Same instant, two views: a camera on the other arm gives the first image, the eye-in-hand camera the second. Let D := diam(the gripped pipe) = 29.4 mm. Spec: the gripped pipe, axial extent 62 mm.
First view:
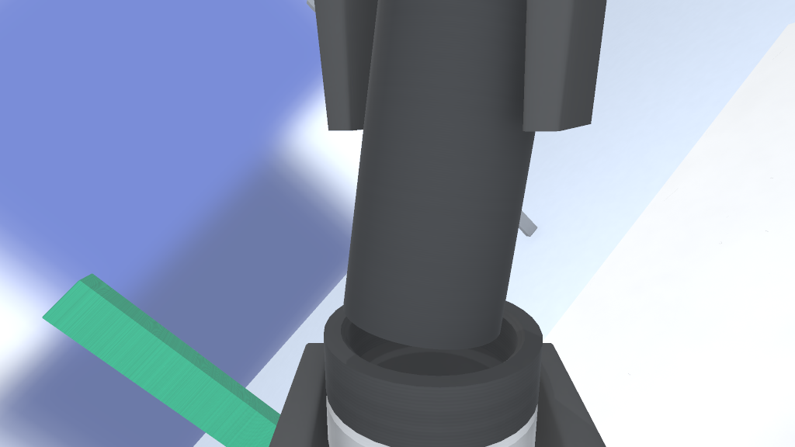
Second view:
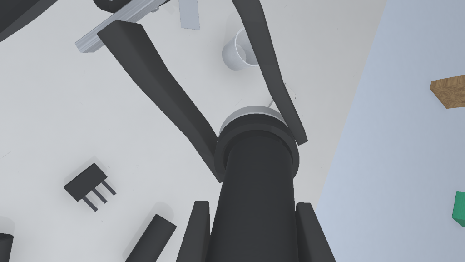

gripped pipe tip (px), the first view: (421,313)
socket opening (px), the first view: (431,325)
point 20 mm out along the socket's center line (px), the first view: (433,223)
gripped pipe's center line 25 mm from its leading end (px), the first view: (440,181)
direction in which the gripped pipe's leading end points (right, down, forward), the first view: [-0.13, 0.98, 0.18]
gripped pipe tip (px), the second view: (259,162)
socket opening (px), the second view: (256,162)
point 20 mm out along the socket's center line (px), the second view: (257,188)
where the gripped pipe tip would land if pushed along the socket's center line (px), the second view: (259,159)
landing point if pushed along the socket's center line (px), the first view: (421,326)

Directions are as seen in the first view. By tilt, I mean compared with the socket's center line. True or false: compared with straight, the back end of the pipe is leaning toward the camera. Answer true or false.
false

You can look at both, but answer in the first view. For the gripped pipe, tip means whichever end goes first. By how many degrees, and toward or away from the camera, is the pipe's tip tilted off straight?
4 degrees, toward the camera.

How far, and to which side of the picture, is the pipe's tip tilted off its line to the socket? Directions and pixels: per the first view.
7° to the left

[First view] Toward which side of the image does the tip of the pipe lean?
Left

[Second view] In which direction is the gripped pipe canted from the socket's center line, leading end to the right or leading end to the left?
right

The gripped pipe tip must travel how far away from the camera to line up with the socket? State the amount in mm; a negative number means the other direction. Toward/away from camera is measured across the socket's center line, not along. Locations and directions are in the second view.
1.4
